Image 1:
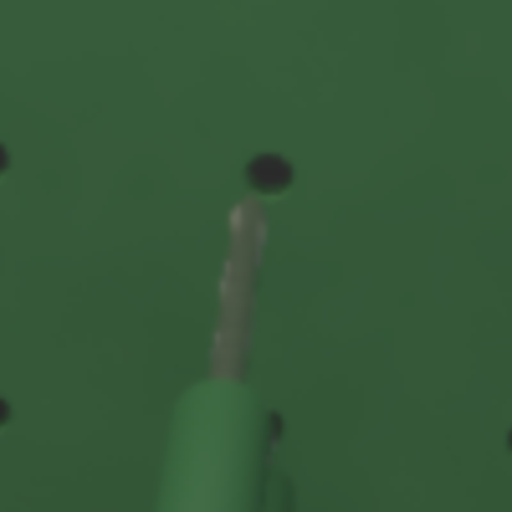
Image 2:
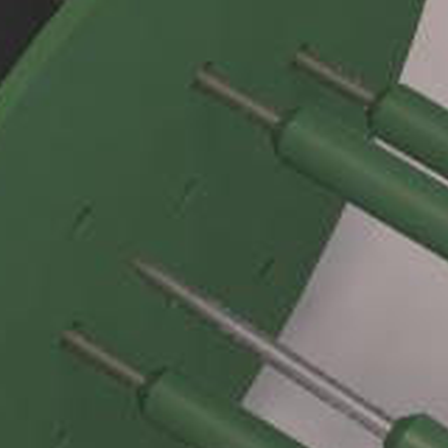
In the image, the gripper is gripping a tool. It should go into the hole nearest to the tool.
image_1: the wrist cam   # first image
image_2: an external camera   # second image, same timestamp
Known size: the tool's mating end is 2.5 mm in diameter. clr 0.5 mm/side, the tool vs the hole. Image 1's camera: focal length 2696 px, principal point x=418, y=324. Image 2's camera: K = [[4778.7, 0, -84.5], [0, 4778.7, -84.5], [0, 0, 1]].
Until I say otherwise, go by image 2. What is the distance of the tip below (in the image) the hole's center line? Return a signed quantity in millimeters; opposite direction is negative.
+0.5
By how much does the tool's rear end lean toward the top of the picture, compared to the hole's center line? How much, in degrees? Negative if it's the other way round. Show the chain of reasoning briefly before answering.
Tip at x=125, y=255
30 mm back along its center line: x=362, y=411
If it were straight, that would be at x=365, y=402
The difference has a component of 9.5 px toward the bottom of the picture
At about 9.68 px/mm, that's 9.5 / 9.68 = 1.0 mm
Its rear end leans asin(1.0 / 30) = 2° that way, so its tip points toward the top of the picture
So: -2
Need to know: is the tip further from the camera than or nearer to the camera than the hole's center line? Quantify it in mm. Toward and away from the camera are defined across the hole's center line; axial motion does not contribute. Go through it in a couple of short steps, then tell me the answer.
Image 2: tip at x=125, y=255, hole at x=80, y=222
Image 1: tip at x=252, y=195, hole at x=269, y=176
Let g be the gap along the axis, d the offset away from image 2's camera, and s the offset downward in image 2
s ≈ 0.5 mm
In image 2 it looks 5.8 mm out along the axis: 0.96 g + 0.27 d = 5.8
In image 1 it looks 1.6 mm out along the axis: 0.38 g + 0.77 d + 0.5 s = 1.6
Solving: g = 6.4 mm, d = -1.4 mm
So: Nearer, 1.4 mm
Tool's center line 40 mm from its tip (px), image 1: x=216, y=459
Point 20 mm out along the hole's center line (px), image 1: x=258, y=278
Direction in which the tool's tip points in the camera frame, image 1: [0.01, -0.48, 0.88]
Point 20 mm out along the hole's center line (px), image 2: x=237, y=319
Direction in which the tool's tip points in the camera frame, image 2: [-0.81, -0.52, 0.29]
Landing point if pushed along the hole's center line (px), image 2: x=75, y=224
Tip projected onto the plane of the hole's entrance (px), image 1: x=256, y=164
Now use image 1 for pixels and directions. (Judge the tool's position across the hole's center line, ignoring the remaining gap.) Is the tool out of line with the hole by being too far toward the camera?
Yes
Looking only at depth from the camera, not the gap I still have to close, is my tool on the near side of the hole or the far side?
It's on the near side.
